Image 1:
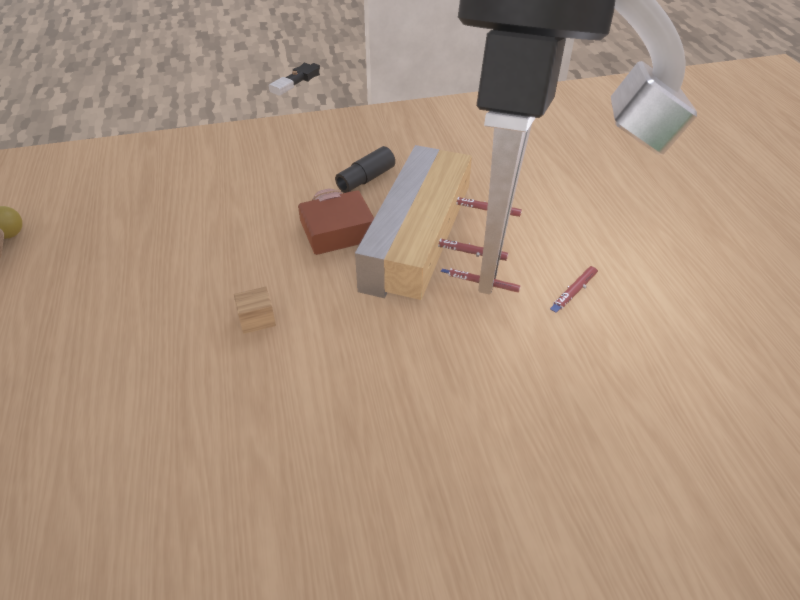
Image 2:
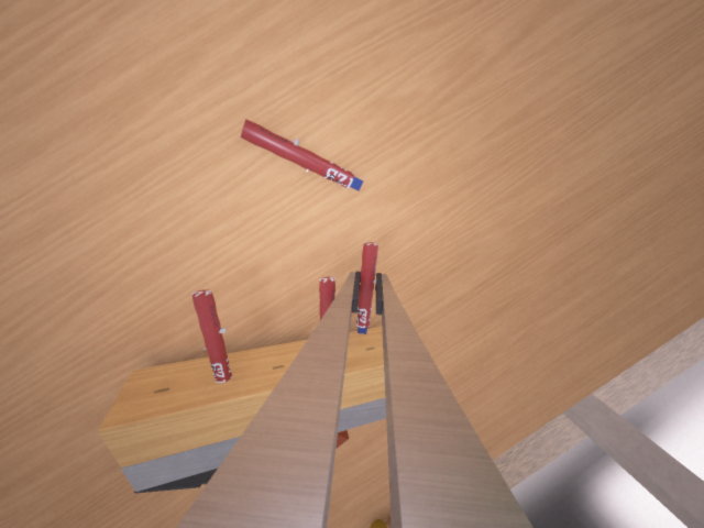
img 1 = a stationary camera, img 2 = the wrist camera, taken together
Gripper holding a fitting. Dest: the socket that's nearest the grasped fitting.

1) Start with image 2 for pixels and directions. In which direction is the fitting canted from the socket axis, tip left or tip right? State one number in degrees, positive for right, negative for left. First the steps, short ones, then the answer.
Tip at (362, 333)
30 mm back along its center line: (367, 277)
If it were straight, that would be at (366, 278)
The difference has a component of 0.8 px right
At about 2.36 px/mm, that's 0.8 / 2.36 = 0.3 mm
Its back end leans asin(0.3 / 30) = 1° that way, so its tip points left
So: -1
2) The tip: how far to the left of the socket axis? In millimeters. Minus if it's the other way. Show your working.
Tip at (362, 333), socket at (370, 348)
Gap along the axis ≈ 6.3 mm
Pushed straight in, it lands at (361, 343)
Its miss has a component of 9.8 px left
Scale that way ≈ 2.09 px/mm
Offset = 9.8 / 2.09 = 4.7 mm
So: 4.7
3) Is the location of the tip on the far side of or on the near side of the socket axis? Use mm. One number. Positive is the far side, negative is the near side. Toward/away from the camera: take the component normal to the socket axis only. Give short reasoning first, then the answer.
Image 2: tip at (362, 333), socket at (370, 348)
Image 1: tip at (441, 270), socket at (429, 265)
Let g be the gap along the axis, d the offset away from image 2's camera, and s the offset to the right in image 2
s ≈ -4.7 mm
In image 2 it looks 6.3 mm out along the axis: 0.72 g + 0.7 d + 0.02 s = 6.3
In image 1 it looks 0.9 mm across the axis (down is positive): 0.94 d + 0.33 s = 0.9
Solving: g = 6.3 mm, d = 2.6 mm
So: 2.6
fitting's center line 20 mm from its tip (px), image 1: (475, 278)
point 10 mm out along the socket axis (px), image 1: (446, 269)
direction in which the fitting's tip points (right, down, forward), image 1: [-0.94, -0.24, 0.22]
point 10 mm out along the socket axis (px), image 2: (372, 332)
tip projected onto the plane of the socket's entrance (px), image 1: (430, 267)
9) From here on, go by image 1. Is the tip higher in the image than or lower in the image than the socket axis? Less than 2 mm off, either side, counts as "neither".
neither
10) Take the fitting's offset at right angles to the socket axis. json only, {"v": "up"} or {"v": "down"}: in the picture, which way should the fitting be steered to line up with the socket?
{"v": "up"}
